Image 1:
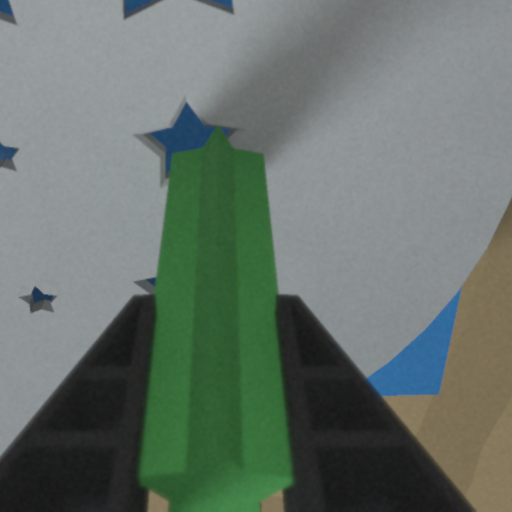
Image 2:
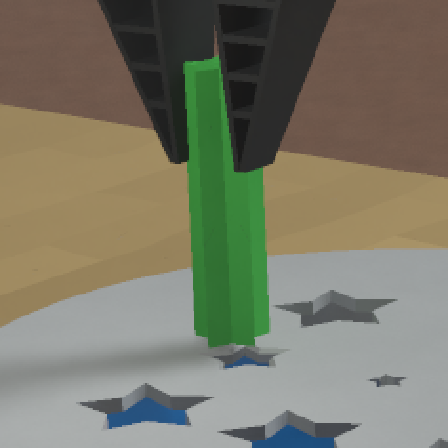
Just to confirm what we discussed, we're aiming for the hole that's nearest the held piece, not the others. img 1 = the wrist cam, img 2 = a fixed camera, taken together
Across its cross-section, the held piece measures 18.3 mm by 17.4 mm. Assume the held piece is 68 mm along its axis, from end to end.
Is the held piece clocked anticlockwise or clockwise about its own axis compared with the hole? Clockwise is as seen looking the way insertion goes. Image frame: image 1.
Clockwise
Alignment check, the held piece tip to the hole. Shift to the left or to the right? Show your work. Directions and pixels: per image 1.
Tip at x=217, y=166, hole at x=190, y=147
Gap along the axis ≈ 3.1 mm
Pushed straight in, it lands at x=218, y=158
Its miss has a component of 28.4 px to the right
Scale that way ≈ 4.87 px/mm
Offset = 28.4 / 4.87 = 5.8 mm
So: Left
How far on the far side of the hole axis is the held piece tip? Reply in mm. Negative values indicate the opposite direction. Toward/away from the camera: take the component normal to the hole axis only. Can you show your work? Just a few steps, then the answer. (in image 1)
Image 1: tip at x=217, y=166, hole at x=190, y=147
Image 2: tip at x=232, y=337, hole at x=245, y=355
Let g be the gap along the axis, d the offset away from image 1's camera, and s the offset to the right in image 1
s ≈ 5.8 mm
In image 1 it looks 3.2 mm out along the axis: 0.51 g + 0.86 d - 0.04 s = 3.2
In image 2 it looks 4.6 mm out along the axis: 0.95 g + 0.24 d + 0.2 s = 4.6
Solving: g = 3.1 mm, d = 2.2 mm
So: 2.2
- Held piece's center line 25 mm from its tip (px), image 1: x=217, y=245
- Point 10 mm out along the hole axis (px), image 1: x=187, y=174
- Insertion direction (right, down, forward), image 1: [0.01, -0.54, 0.84]
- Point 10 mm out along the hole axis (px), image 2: x=243, y=316
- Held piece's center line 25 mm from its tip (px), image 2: x=227, y=238
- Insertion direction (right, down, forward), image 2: [0.05, 0.98, 0.19]
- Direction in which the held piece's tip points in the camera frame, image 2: [0.05, 0.98, 0.19]
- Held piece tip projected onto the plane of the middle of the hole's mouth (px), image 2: x=232, y=349
